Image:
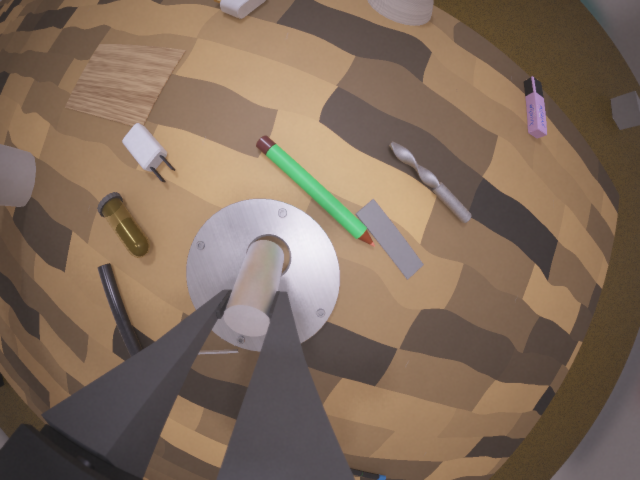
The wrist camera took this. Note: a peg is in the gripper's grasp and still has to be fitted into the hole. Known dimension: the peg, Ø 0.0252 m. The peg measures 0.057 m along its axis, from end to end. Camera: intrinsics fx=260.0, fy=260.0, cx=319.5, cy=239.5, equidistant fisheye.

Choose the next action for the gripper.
Swing the peg's rear end 4 degrees right and 29 degrees up in the image, pivoting on its tip. Move the peg 3 mm down in the image. Then guide it straight in.

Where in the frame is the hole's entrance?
(268, 257)

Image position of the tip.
(265, 255)

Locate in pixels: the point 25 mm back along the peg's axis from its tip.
(258, 280)

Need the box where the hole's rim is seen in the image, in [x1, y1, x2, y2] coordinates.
[247, 236, 289, 278]

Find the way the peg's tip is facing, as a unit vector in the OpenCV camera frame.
[0.01, -0.54, 0.84]

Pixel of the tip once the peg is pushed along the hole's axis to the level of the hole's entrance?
(268, 253)
